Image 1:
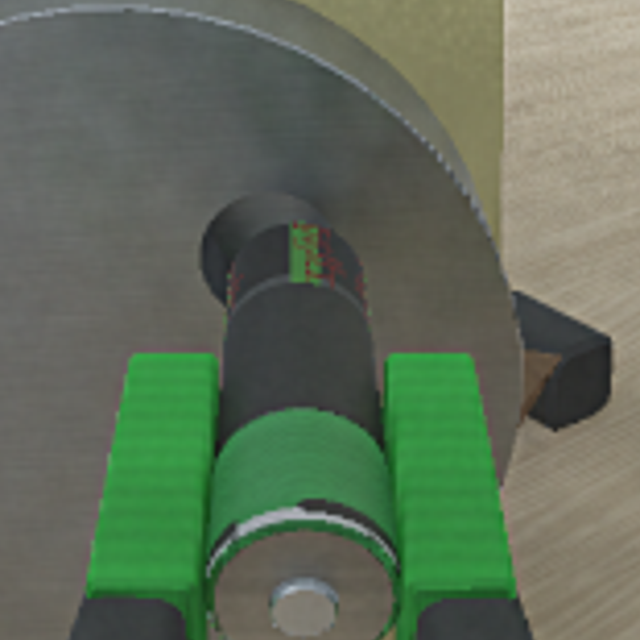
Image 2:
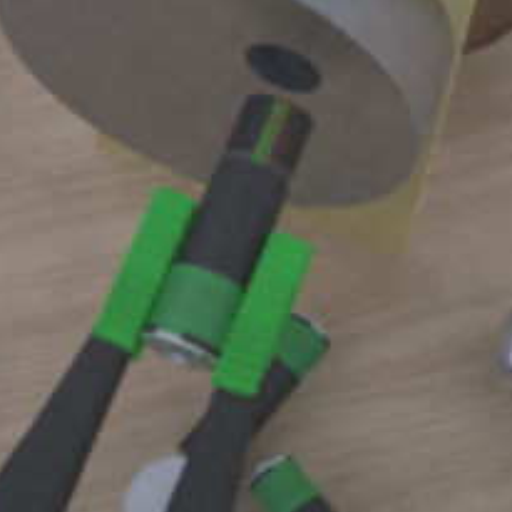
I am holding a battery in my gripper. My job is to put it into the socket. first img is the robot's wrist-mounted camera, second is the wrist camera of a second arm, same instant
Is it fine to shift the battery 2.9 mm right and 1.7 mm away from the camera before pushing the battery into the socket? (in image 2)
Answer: Not yet. That move goes the wrong way. Tilt the battery's rear end 2 degrees towards the camera, pivoting on its tip. Shift the battery 2.9 mm left and 1.7 mm away from the camera. Then push it straight in.

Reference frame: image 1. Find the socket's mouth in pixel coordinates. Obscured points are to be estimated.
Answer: (269, 257)

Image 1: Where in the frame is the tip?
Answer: (296, 283)

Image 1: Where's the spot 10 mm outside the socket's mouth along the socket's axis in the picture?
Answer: (266, 295)

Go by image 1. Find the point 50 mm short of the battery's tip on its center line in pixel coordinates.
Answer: (303, 601)

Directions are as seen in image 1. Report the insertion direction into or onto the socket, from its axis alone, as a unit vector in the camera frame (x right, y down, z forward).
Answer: [-0.01, -0.51, 0.86]

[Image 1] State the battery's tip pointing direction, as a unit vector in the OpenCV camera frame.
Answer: [-0.02, -0.54, 0.84]

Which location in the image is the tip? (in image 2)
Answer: (279, 113)

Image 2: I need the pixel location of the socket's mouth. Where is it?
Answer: (283, 68)

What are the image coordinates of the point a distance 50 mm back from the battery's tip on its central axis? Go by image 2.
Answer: (179, 356)

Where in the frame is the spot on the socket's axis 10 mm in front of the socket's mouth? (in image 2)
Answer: (263, 110)

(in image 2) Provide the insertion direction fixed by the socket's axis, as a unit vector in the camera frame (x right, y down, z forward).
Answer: [0.36, -0.86, 0.36]

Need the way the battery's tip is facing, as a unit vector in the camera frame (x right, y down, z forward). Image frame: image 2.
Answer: [0.35, -0.88, 0.32]

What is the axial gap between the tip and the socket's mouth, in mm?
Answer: 10.0 mm

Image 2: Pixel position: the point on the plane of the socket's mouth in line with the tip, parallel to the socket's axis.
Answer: (298, 70)

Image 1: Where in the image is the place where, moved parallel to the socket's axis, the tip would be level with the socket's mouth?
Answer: (297, 247)
